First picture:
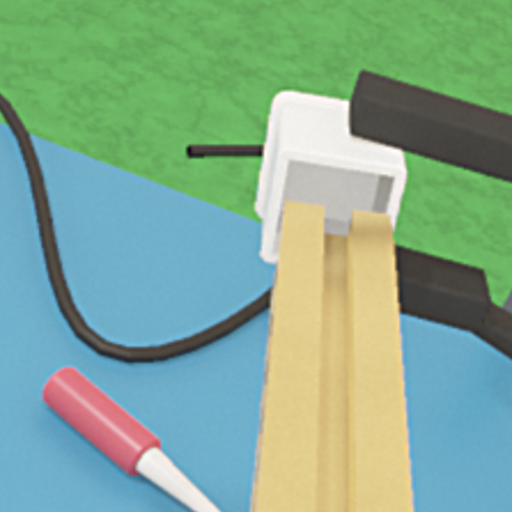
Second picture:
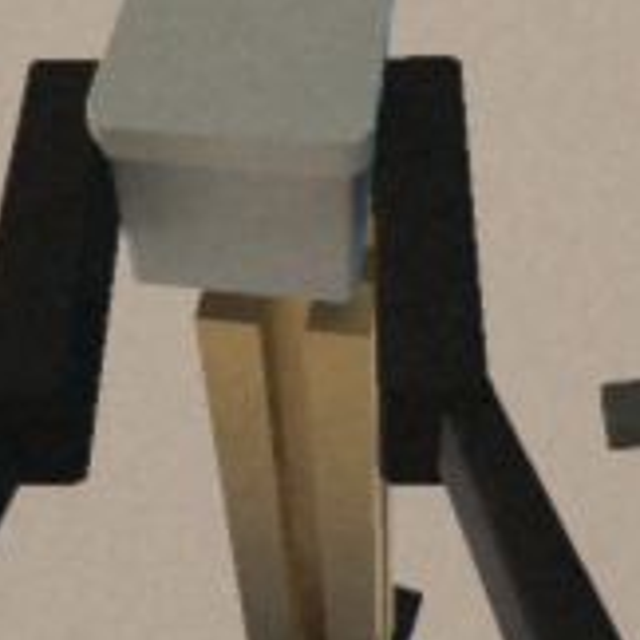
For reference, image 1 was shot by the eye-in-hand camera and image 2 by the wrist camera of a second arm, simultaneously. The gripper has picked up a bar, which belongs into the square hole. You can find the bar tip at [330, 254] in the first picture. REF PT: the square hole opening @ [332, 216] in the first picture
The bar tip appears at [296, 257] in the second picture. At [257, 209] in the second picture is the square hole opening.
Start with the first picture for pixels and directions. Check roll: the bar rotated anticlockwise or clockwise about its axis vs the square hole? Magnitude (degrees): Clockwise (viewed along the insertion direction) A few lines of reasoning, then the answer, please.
Across its tip, its midline runs from [278, 247] to [382, 261]
Matched to the square hole, that would run from [278, 245] to [381, 262]
So it's rolled about 2° anticlockwise
Final answer: 2° anticlockwise
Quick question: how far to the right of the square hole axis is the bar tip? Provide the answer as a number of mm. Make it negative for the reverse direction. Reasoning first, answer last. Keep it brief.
Tip at [330, 254], square hole at [332, 216]
Gap along the axis ≈ 7.6 mm
Pushed straight in, it lands at [329, 235]
Its miss has a component of 4.2 px to the left
Scale that way ≈ 5.12 px/mm
Offset = 4.2 / 5.12 = 0.8 mm
Final answer: -0.8
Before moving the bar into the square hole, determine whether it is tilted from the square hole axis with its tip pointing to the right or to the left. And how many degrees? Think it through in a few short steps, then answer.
Tip at [330, 254]
50 mm back along its center line: [327, 410]
If it were straight, that would be at [338, 407]
The difference has a component of 11.6 px to the left
At about 6.44 px/mm, that's 11.6 / 6.44 = 1.8 mm
Its rear end leans asin(1.8 / 50) = 2° that way, so its tip points to the right
Final answer: 2° right
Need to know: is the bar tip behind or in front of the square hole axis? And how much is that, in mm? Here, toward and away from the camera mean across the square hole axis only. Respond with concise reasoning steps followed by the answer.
The first picture: tip at [330, 254], square hole at [332, 216]
The second picture: tip at [296, 257], square hole at [257, 209]
Let g be the gap along the axis, d the offset away from the first picture's camera, and s the offset to the right in the first picture
s ≈ -0.8 mm
In the first picture it looks 7.1 mm out along the axis: 0.45 g + 0.9 d = 7.1
In the second picture it looks 5.9 mm out along the axis: 0.67 g + 0.31 d + 0.67 s = 5.9
Solving: g = 7.7 mm, d = 4.0 mm
Final answer: 4.0 mm behind
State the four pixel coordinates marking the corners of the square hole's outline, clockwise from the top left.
[288, 158], [395, 176], [373, 270], [271, 254]
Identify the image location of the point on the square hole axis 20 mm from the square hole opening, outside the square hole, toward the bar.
[335, 266]
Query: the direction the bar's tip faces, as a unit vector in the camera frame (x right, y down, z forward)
[0.00, -0.57, 0.82]
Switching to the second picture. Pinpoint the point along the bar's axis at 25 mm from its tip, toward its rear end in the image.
[305, 379]
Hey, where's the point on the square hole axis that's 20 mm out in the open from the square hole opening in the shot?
[264, 319]
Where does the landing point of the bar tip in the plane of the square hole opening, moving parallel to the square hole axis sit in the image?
[295, 213]
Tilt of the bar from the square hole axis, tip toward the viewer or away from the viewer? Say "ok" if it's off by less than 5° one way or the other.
ok
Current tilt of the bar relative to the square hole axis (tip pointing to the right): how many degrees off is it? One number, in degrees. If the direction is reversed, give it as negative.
-1
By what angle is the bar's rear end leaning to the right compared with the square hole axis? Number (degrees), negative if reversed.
1
